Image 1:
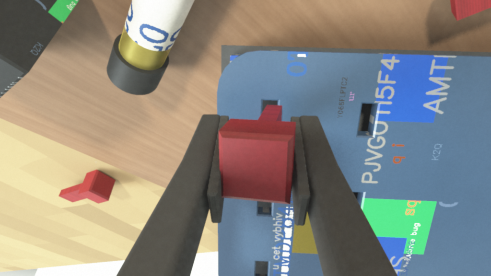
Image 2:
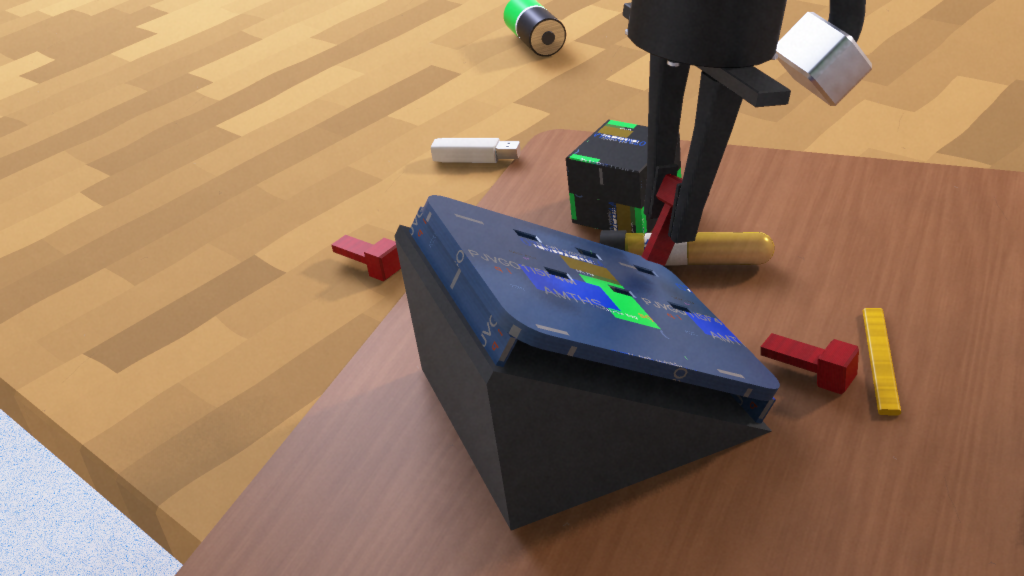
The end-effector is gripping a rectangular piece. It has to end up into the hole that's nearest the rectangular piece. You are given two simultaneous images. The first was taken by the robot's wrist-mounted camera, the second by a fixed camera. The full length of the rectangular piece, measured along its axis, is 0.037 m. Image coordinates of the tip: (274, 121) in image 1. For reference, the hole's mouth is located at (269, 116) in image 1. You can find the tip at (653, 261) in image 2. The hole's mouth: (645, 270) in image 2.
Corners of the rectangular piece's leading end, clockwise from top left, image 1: (267, 104), (282, 105), (280, 138), (266, 137)
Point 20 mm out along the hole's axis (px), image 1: (271, 136)
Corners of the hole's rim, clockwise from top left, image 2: (633, 265), (652, 270), (657, 276), (639, 270)
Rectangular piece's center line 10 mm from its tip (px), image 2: (662, 239)
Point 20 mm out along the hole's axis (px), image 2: (668, 230)
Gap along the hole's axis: 5 mm
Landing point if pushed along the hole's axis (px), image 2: (647, 271)
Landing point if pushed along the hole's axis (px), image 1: (273, 117)
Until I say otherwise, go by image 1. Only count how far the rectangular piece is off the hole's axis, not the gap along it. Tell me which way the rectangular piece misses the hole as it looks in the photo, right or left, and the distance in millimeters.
Right, 1 millimeter
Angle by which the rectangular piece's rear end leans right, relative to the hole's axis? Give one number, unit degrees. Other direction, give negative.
-8
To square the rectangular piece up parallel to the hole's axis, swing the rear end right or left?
Right
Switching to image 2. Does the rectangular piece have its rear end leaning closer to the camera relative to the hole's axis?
No
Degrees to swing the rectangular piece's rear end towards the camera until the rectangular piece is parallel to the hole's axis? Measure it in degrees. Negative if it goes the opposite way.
7
